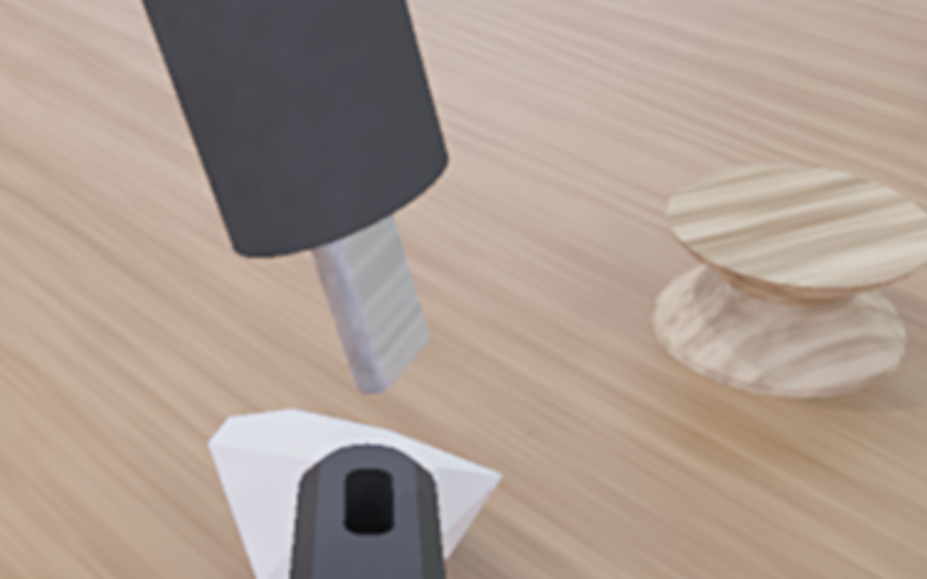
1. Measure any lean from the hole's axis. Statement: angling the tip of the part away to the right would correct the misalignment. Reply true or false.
false
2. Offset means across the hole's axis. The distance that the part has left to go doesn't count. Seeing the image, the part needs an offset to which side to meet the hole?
The left
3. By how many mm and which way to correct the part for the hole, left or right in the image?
2.0 mm left
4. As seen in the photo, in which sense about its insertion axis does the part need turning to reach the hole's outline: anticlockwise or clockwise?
anticlockwise
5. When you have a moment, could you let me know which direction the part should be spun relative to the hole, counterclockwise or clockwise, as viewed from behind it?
Counterclockwise
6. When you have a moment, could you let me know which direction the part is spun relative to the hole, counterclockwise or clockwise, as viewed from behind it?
Clockwise
